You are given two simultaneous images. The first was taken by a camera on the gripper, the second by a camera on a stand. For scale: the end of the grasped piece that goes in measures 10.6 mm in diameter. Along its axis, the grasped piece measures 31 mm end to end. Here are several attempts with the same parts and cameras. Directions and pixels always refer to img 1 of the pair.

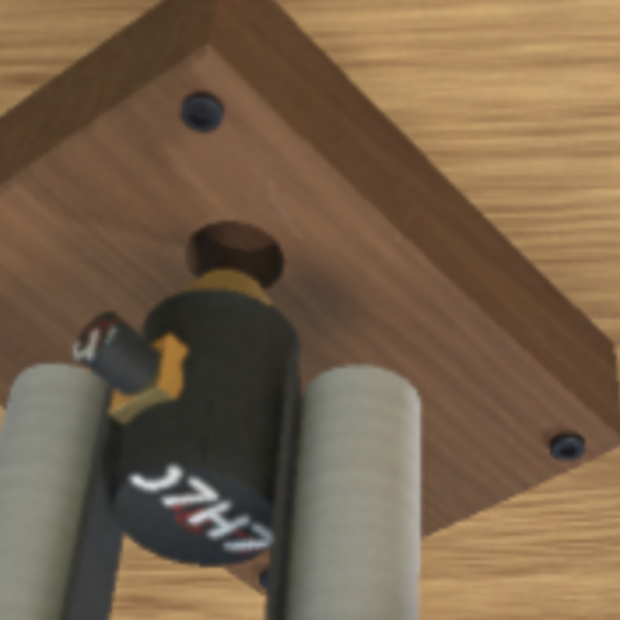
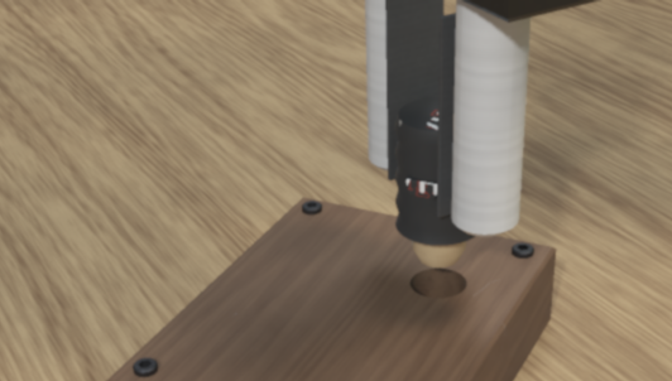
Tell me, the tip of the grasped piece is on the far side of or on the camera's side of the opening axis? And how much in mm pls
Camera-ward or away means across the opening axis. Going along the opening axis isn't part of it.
0 mm
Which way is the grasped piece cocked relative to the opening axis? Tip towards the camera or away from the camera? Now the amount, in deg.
0°
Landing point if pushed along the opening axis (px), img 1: (234, 258)
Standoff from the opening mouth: 6 mm

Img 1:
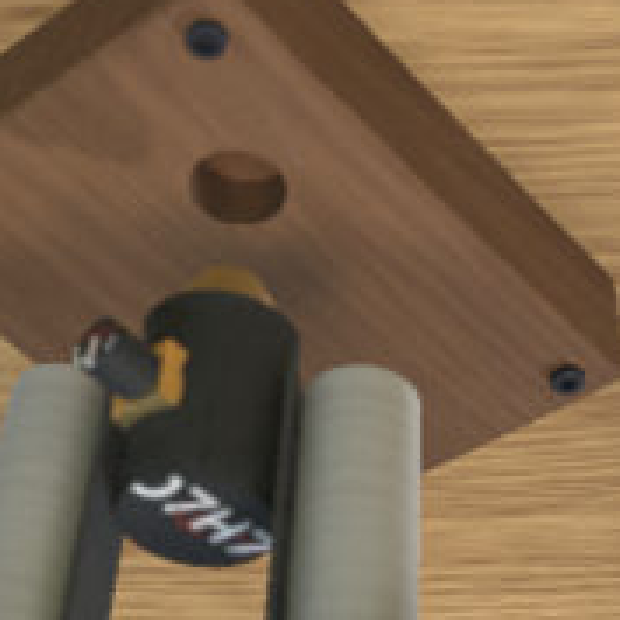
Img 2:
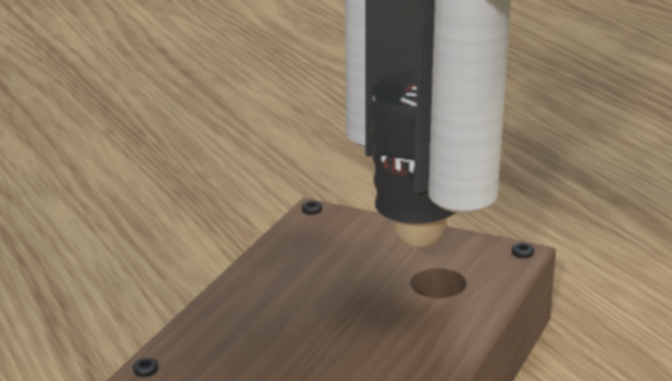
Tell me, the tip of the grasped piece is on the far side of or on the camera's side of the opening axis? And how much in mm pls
Far side, 4 mm
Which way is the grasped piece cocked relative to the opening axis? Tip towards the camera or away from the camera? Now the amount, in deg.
Towards, 2°
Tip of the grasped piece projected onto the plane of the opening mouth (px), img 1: (240, 215)
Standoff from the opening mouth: 12 mm
